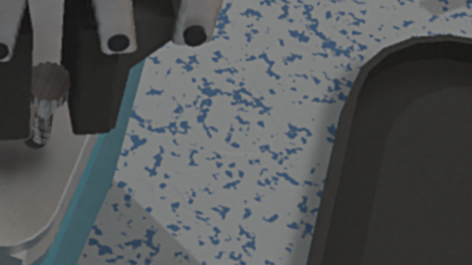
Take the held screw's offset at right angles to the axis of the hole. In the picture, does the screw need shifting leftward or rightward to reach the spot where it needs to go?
It needs shifting leftward.

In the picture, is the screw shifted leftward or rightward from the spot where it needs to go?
It's shifted rightward.

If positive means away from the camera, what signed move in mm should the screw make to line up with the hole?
+0.7 mm
